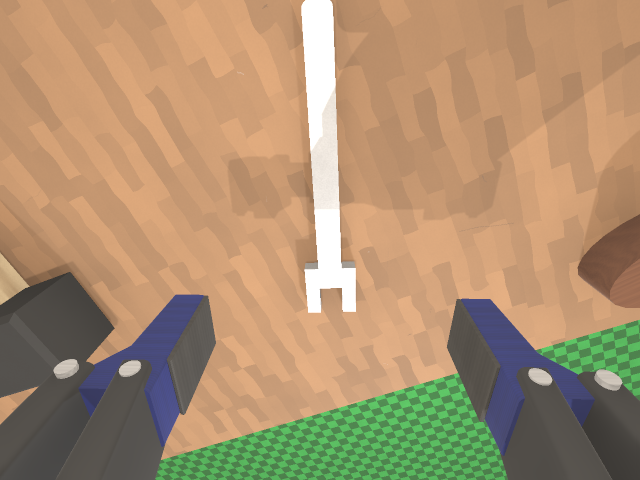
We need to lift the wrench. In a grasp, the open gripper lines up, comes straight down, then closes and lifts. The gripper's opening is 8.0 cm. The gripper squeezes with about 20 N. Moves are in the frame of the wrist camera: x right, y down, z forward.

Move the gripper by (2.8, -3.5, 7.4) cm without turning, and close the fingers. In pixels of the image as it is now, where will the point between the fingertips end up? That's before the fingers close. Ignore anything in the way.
(377, 225)

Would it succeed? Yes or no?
Yes
